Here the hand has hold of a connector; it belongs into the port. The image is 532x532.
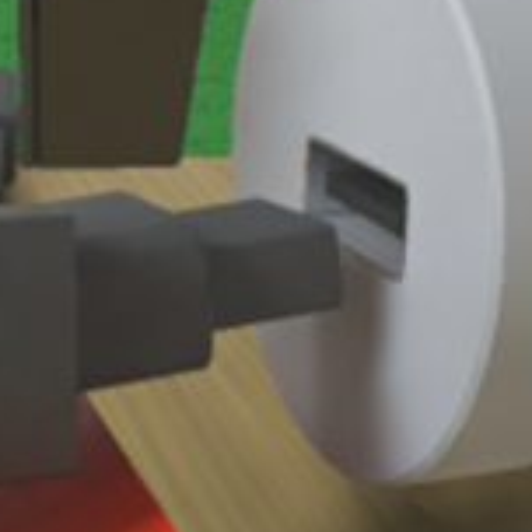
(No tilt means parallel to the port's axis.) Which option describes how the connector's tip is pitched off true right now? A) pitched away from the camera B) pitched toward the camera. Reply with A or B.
B

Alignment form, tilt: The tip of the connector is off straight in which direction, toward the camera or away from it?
The tip is off straight by 4° toward the camera.

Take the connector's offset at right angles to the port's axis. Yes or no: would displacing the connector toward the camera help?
Yes

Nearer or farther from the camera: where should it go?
nearer

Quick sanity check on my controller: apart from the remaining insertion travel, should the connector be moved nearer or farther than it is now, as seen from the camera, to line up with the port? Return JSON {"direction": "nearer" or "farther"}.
{"direction": "nearer"}

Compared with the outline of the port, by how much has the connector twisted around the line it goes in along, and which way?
Anticlockwise, 8°.

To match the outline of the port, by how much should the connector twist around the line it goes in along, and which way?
Clockwise, 8°.

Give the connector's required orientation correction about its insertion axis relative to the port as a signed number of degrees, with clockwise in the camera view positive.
8°

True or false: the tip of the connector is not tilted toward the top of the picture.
False

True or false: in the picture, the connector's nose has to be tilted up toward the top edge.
False

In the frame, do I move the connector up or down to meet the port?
up
